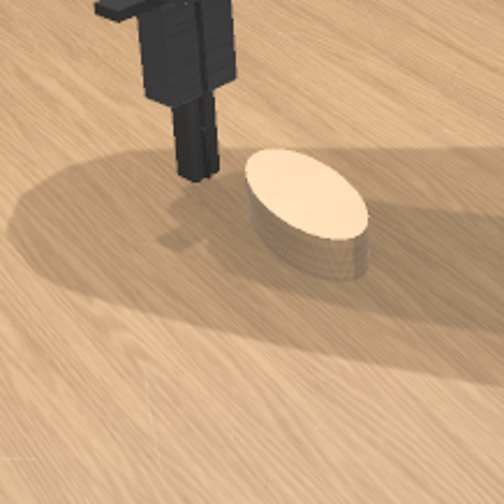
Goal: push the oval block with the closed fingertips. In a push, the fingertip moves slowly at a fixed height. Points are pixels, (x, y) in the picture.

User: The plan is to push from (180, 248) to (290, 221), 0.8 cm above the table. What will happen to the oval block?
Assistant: It slides along with almost no turn.
